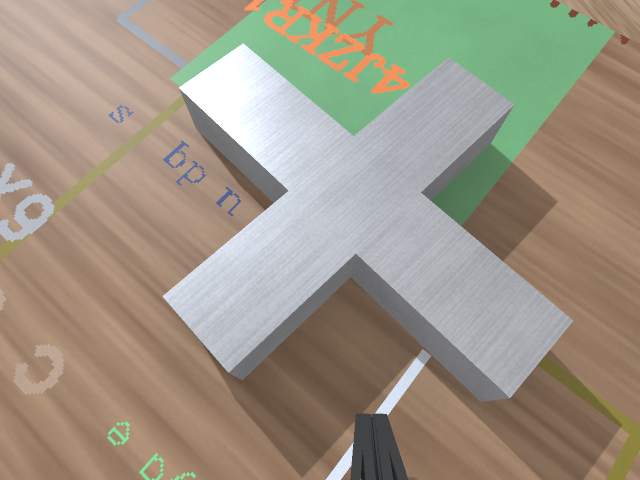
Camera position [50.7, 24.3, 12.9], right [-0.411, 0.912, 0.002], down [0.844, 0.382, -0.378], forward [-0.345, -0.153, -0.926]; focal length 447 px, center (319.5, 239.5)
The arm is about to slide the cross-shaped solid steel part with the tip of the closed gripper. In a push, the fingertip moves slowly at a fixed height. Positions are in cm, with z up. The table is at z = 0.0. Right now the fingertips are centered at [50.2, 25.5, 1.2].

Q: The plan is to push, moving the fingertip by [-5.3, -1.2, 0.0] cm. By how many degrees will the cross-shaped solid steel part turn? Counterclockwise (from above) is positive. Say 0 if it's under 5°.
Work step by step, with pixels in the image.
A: The push goes from [370, 422] to [401, 222].
In the image, it goes mostly up.
The center of mass is at [352, 207].
The push's line passes right of the center of mass.
Pushing up, right of the center of mass, turns it counterclockwise.
Answer: 19
